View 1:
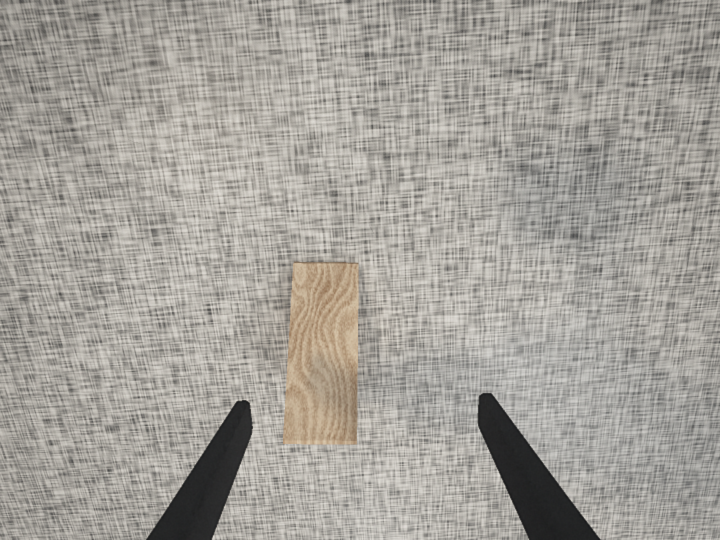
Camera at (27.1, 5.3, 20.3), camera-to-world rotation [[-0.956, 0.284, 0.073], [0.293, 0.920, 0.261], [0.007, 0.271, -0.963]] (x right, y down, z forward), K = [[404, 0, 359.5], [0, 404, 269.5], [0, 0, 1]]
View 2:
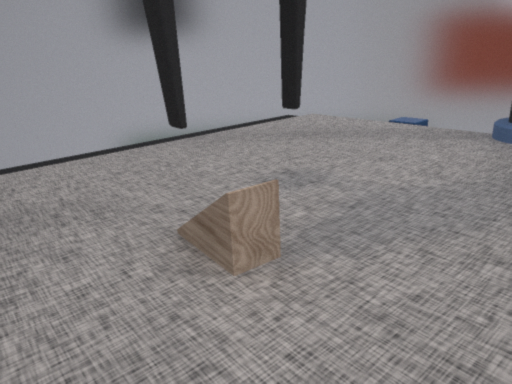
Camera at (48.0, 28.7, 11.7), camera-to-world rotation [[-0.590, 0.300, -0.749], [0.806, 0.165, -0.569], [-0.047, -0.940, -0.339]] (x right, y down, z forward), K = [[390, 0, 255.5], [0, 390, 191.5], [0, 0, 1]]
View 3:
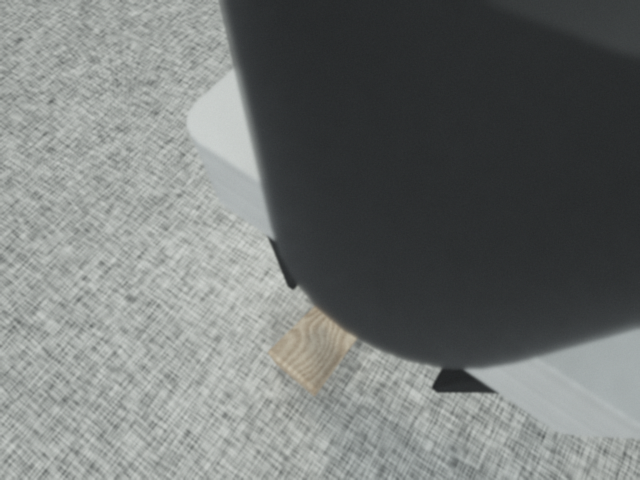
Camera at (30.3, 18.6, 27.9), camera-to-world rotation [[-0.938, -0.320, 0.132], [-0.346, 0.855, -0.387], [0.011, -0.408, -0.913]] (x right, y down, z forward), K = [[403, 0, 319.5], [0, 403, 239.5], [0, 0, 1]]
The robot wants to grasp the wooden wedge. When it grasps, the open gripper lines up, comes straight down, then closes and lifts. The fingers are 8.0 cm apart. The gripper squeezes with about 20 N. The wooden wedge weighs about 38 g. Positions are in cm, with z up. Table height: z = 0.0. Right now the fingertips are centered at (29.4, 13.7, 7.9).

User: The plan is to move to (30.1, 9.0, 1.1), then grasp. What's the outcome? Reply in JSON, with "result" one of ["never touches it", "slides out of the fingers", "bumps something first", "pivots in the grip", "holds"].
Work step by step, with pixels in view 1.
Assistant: Open fingertips: (238, 252) and (402, 247)
Their height above the table: 1.1 cm
Way in: clear.
Between the pads: nothing. They close 1.4 cm to the side of it.
Answer: {"result": "never touches it"}

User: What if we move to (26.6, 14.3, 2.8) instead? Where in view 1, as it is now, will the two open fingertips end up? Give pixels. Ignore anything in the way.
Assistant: (338, 344) and (506, 339)

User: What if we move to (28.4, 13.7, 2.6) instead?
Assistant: (297, 342) and (464, 337)
